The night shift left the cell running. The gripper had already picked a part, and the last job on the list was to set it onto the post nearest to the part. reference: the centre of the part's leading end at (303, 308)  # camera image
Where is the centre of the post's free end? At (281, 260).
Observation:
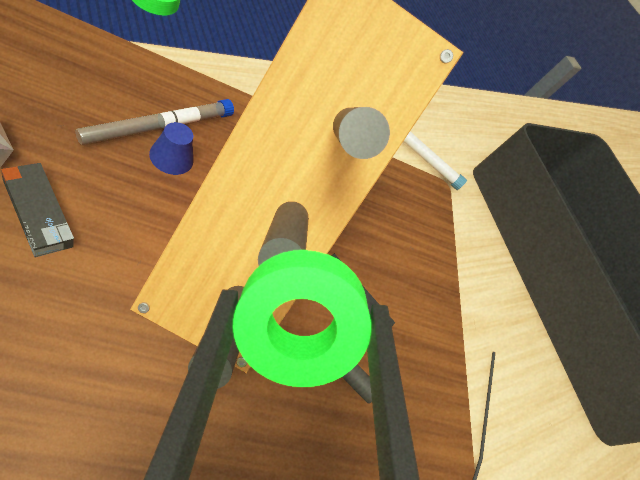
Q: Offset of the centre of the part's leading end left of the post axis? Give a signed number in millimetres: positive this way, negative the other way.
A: -9.3
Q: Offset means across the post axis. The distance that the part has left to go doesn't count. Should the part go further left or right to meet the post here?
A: left
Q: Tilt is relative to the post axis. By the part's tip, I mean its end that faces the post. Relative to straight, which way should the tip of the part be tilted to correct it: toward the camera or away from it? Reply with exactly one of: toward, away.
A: away
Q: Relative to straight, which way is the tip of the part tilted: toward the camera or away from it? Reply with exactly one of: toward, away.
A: toward
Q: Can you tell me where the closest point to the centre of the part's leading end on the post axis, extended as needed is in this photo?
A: (275, 286)
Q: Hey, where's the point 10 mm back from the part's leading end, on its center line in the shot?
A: (302, 326)
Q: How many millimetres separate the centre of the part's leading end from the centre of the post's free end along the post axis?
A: 23.1 mm
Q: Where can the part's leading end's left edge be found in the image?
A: (241, 299)
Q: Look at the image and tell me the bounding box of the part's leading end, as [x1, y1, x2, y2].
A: [241, 249, 366, 361]
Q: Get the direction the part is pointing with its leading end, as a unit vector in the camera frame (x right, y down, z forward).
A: [0.01, -0.34, 0.94]
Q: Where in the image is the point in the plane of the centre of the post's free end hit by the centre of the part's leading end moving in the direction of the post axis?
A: (305, 280)
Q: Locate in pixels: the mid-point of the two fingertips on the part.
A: (303, 313)
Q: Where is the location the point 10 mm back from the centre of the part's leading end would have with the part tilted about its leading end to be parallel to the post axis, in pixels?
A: (302, 323)
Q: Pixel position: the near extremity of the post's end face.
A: (284, 238)
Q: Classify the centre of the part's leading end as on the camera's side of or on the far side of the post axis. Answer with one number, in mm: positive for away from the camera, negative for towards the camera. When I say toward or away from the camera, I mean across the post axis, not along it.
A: 5.6
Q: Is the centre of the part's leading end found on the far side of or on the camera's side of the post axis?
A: Far side
